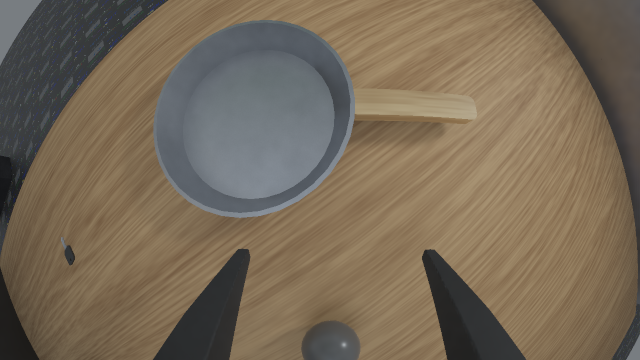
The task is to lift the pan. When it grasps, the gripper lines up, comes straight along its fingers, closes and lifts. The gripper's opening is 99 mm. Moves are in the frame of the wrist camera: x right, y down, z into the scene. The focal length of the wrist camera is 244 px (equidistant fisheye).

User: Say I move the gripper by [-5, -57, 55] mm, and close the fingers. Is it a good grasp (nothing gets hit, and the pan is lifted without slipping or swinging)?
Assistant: No.

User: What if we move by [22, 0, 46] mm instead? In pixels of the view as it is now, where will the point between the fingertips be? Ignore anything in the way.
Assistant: [364, 236]

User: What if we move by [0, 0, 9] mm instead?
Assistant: [337, 251]
